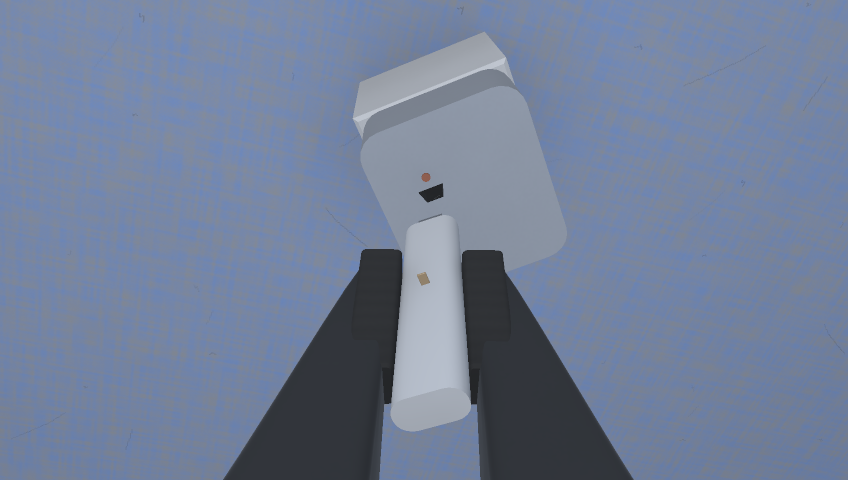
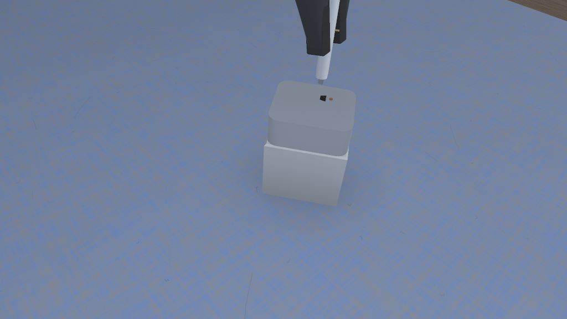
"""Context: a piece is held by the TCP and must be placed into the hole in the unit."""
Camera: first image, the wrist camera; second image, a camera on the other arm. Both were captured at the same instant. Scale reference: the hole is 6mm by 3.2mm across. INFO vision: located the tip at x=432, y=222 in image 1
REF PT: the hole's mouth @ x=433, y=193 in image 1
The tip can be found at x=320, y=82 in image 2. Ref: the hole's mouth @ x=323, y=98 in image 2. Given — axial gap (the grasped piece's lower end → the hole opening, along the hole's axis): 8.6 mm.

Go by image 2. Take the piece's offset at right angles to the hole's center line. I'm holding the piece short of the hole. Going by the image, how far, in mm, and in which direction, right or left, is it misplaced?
3 mm, left

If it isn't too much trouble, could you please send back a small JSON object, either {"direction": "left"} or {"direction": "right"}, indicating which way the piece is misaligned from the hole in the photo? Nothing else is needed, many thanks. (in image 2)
{"direction": "left"}

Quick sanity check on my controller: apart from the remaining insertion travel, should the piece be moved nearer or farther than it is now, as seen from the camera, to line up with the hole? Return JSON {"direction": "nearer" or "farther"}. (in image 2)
{"direction": "nearer"}

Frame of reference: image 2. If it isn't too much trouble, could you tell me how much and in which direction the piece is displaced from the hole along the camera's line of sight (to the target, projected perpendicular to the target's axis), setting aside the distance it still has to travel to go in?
2 mm away from the camera

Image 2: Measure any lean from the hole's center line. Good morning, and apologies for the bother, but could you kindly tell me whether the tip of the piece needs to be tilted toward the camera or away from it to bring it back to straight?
Away
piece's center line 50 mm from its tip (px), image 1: x=430, y=377
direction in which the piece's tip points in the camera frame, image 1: [0.00, -0.48, 0.88]
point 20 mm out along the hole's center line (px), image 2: x=328, y=65
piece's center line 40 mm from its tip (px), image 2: x=331, y=6
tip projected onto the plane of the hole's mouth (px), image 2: x=318, y=95
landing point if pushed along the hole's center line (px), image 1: x=430, y=206

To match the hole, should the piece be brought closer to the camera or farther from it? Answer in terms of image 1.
Closer

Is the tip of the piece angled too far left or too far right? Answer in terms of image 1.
Too far right

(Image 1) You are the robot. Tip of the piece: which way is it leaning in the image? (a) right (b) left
a
